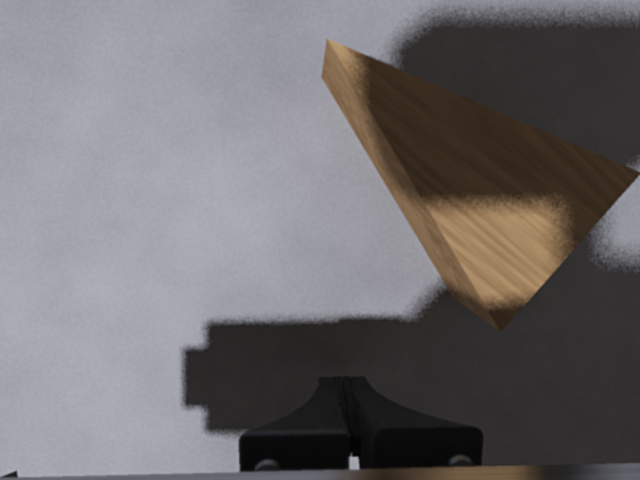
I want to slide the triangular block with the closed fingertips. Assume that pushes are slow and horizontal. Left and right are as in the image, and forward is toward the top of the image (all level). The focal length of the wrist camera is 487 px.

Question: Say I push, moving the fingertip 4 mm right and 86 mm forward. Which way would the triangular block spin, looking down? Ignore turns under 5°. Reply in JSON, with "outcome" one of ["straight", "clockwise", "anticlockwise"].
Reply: {"outcome": "clockwise"}

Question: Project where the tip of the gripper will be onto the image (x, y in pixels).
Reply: (358, 79)

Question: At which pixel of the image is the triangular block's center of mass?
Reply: (465, 185)
